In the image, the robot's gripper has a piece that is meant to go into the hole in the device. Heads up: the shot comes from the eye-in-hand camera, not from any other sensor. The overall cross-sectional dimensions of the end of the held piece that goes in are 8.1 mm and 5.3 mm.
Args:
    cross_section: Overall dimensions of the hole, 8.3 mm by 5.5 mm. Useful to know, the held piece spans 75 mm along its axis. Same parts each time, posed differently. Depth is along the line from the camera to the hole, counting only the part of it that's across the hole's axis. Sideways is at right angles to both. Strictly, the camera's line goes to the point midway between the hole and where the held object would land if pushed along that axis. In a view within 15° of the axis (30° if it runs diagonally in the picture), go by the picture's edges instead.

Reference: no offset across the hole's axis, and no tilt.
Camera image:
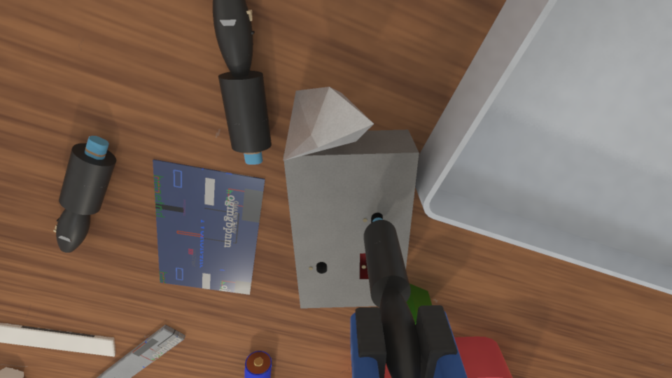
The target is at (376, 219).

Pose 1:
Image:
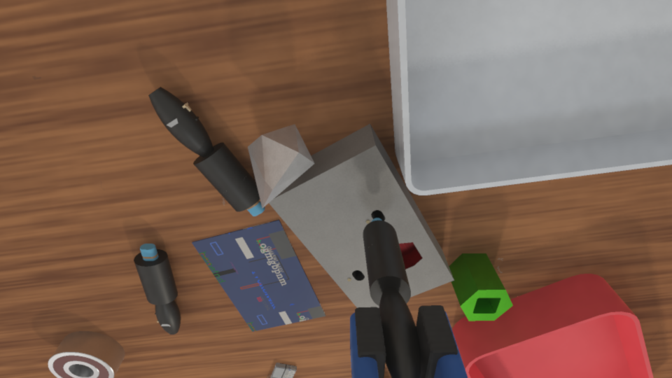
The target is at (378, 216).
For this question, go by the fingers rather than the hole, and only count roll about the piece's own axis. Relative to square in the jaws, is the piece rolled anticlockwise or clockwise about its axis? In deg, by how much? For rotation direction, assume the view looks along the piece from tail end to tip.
22° anticlockwise
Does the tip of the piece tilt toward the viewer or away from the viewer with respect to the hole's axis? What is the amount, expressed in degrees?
0°

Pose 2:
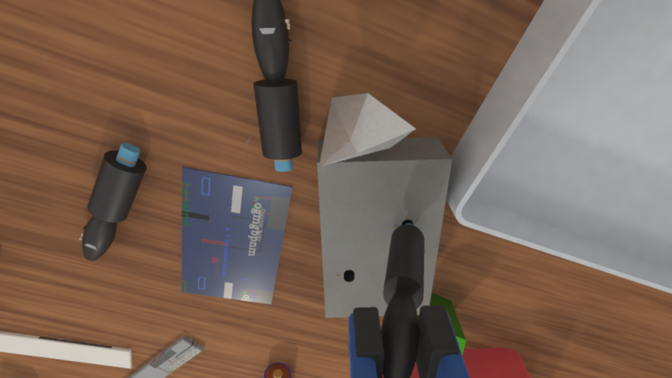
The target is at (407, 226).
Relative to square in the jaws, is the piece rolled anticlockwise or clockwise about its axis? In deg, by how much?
0°
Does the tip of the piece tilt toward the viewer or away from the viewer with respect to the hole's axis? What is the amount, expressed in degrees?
5° away

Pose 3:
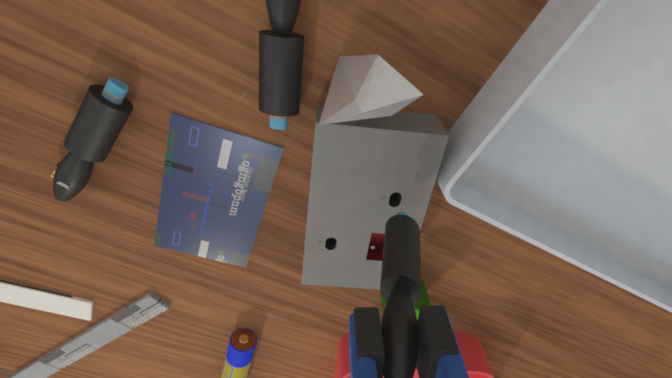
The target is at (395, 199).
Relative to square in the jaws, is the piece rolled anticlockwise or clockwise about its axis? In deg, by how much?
17° anticlockwise
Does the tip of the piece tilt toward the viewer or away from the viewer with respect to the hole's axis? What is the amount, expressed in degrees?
1° toward

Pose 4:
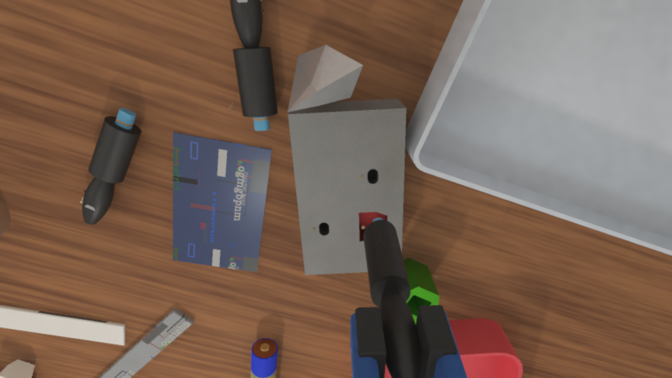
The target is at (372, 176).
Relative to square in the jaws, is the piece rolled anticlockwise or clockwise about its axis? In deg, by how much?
0°
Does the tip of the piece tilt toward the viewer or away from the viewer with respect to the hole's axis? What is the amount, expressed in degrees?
8° toward

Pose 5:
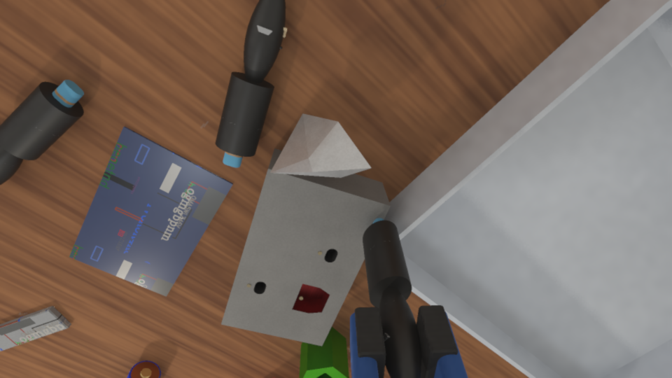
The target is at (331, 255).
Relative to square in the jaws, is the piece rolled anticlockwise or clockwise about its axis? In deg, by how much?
25° clockwise
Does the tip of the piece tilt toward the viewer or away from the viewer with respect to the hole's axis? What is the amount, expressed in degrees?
5° toward

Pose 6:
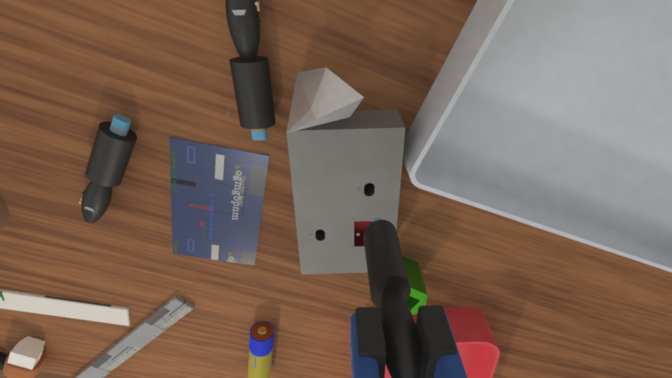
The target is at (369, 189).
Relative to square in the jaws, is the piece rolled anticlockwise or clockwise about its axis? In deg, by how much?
4° clockwise
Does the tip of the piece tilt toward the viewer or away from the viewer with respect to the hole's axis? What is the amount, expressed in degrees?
0°

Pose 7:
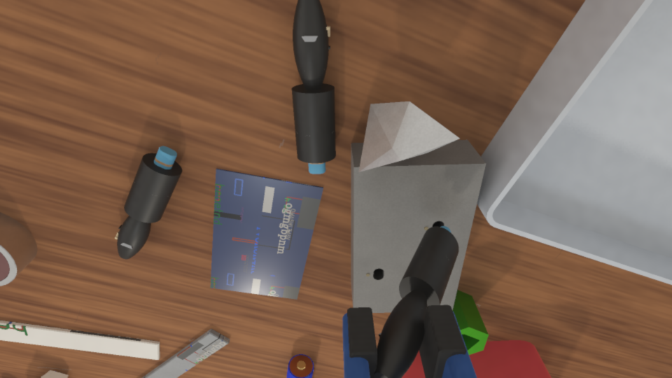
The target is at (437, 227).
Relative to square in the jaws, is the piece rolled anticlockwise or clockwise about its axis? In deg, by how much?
23° anticlockwise
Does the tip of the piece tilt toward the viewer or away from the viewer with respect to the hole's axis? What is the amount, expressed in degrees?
14° away
